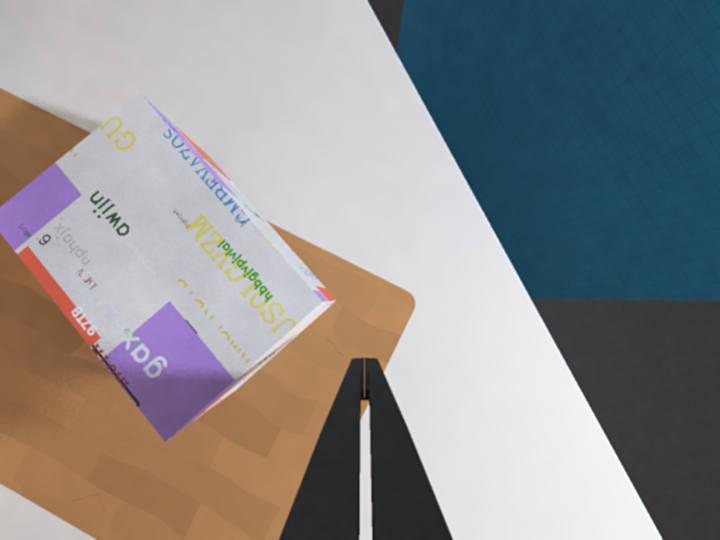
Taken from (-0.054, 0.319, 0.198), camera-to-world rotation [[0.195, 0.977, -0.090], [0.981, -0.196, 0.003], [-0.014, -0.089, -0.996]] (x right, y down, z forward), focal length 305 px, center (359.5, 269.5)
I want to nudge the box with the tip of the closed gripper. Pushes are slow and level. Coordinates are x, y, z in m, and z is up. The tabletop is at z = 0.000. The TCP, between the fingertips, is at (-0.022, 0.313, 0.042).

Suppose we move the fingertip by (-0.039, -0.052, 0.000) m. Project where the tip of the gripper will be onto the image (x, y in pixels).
(248, 306)

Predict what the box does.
It slides along with almost no turn.

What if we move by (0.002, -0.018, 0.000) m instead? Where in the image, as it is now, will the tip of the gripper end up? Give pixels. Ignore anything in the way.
(330, 373)

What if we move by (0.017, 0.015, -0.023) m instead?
(396, 377)
